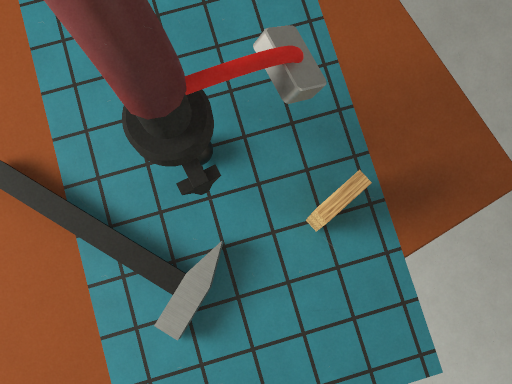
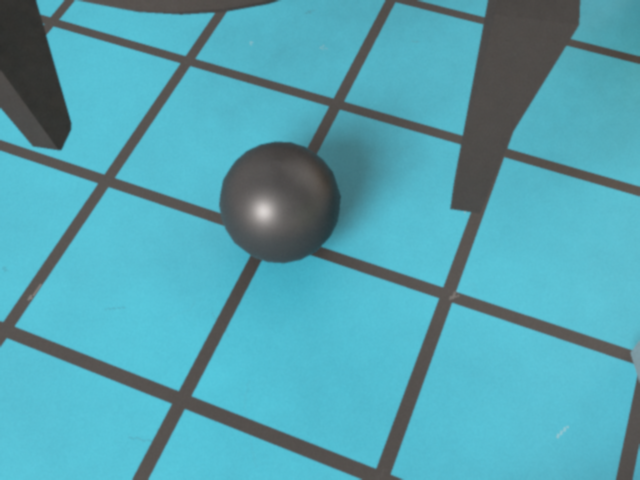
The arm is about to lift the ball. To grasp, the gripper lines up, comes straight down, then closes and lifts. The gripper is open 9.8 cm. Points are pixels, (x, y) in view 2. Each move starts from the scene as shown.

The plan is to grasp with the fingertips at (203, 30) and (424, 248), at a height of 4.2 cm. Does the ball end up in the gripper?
No

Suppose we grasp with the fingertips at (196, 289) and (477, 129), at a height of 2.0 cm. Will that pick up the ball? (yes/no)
no

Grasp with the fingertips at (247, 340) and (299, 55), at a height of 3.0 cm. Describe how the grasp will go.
It slips out of the fingers as they lift.

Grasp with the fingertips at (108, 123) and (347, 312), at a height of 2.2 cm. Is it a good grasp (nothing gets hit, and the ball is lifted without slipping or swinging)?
No

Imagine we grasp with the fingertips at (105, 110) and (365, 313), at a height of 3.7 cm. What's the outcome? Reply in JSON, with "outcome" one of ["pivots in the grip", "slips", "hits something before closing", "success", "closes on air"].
{"outcome": "closes on air"}

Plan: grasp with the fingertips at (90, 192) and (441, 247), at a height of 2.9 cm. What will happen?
It slips out as the fingers close.

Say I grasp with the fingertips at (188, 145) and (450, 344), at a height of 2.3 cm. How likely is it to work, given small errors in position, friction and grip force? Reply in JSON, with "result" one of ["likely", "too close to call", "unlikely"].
{"result": "too close to call"}
